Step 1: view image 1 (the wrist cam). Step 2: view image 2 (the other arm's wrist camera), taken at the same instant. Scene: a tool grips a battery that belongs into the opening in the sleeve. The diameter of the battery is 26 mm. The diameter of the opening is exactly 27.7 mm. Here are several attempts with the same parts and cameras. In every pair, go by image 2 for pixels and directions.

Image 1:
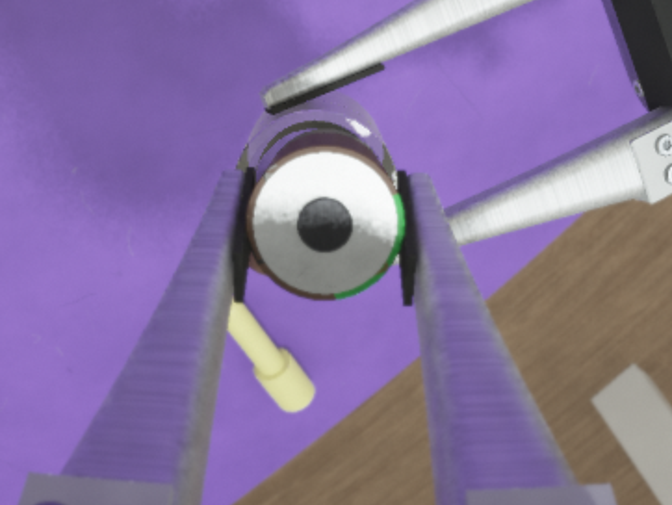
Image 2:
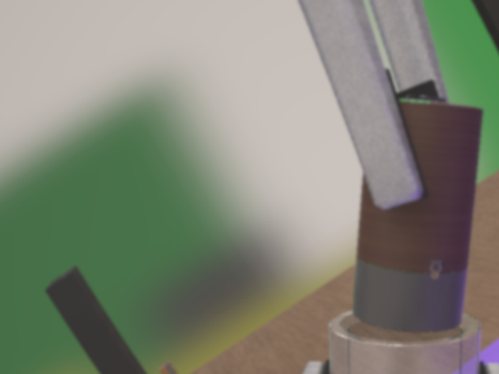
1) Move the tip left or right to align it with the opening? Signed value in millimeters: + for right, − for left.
-0.4
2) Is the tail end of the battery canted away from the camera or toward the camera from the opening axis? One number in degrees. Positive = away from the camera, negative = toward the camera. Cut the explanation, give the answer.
-1.0
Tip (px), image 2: [406, 316]
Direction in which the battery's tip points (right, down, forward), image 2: [-0.09, 0.97, 0.21]
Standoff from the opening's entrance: 2.1 mm

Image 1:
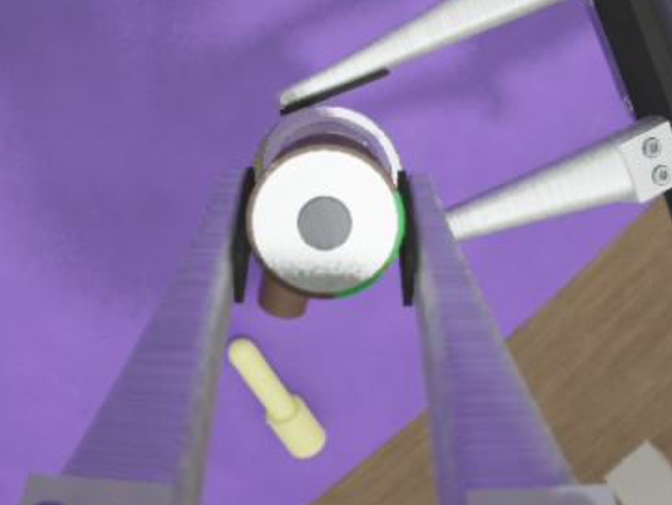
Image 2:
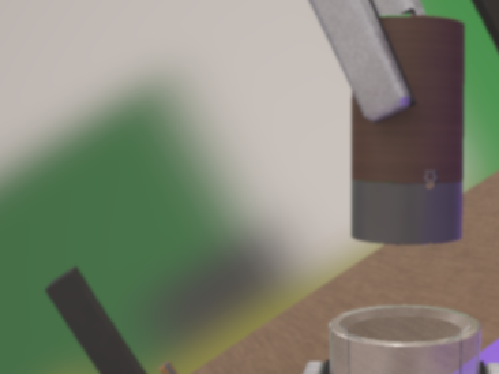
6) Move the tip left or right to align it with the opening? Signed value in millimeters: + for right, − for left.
-0.2
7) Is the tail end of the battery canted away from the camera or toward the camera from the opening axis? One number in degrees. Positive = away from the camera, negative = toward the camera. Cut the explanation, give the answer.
0.1
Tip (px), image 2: [406, 237]
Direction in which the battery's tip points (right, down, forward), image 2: [-0.01, 0.98, 0.19]
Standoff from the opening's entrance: 20.7 mm
